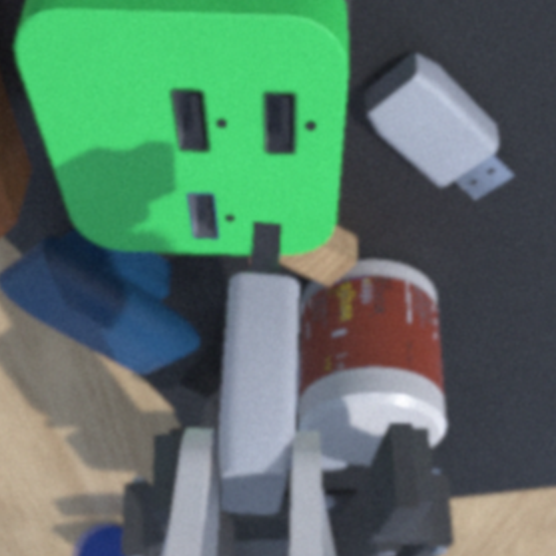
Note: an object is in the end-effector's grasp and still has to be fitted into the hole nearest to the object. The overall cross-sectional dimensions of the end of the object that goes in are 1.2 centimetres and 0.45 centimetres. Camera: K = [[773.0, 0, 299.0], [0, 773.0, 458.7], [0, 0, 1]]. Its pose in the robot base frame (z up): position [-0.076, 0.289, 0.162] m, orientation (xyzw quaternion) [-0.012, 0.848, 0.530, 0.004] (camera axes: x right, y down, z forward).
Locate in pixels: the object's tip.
(264, 246)
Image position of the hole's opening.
(280, 124)
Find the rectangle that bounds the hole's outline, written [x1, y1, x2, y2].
[264, 92, 295, 153]
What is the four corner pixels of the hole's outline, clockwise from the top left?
(264, 92), (295, 93), (294, 153), (266, 152)
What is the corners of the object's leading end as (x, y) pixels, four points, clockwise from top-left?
(252, 219), (282, 222), (275, 271), (248, 268)
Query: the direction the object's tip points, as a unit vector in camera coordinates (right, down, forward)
[0.02, -0.91, 0.41]
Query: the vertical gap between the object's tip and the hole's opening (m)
0.0283
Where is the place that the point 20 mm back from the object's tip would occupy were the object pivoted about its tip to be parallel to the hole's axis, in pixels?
(259, 351)
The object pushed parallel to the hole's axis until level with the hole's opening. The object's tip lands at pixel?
(270, 121)
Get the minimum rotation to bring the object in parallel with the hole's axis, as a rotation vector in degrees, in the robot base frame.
[2, 0, 0]
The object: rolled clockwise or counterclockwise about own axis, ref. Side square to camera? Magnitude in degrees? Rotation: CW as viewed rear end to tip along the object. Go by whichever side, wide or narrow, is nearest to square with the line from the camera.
2° clockwise
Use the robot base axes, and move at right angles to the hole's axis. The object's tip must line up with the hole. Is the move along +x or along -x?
-x
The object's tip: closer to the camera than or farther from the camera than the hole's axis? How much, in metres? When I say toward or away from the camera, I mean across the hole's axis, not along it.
0.0005 m closer
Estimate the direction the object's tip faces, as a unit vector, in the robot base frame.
[0.00, -0.04, -1.00]
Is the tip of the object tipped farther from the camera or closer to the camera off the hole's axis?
closer
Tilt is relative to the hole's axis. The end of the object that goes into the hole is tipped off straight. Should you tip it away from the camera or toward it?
away
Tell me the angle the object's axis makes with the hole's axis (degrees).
2
